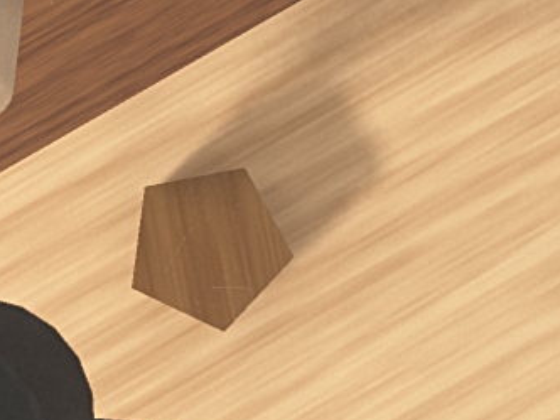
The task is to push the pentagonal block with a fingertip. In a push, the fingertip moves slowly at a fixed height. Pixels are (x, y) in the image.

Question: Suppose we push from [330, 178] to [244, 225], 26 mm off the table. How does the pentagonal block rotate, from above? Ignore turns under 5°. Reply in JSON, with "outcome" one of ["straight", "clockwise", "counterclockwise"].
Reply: {"outcome": "straight"}
